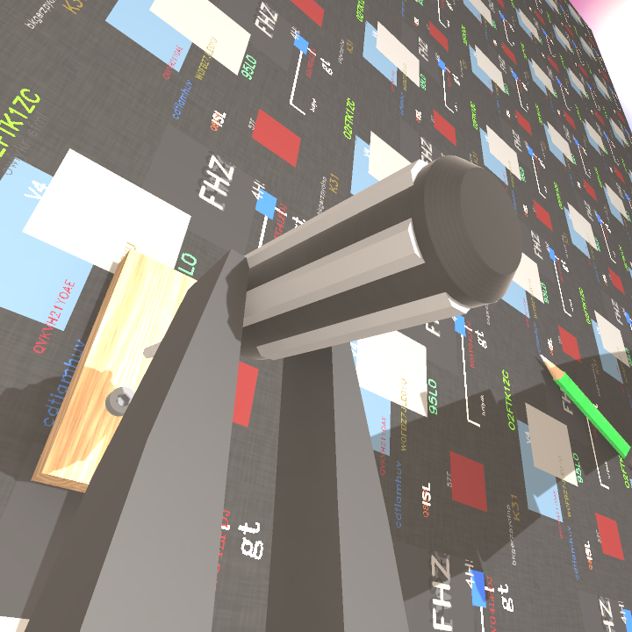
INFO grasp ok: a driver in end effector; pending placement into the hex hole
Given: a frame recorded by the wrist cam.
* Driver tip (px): (148,353)
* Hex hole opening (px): (123,399)
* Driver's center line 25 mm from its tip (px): (186,338)
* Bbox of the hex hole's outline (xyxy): [117, 393, 129, 405]
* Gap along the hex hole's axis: 20.9 mm
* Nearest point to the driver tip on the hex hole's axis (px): (149,380)
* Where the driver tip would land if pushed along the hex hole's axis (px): (123,374)

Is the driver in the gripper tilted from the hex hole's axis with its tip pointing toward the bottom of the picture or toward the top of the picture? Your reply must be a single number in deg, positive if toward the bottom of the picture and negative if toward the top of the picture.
-10

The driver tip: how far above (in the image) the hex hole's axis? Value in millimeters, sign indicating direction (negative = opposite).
8.3

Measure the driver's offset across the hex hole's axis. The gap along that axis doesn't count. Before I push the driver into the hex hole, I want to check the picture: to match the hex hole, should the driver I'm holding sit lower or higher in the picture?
lower

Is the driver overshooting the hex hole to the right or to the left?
left

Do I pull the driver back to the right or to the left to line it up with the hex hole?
right

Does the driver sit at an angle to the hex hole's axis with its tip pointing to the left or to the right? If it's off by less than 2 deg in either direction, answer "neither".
Left

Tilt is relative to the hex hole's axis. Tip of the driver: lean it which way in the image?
Right
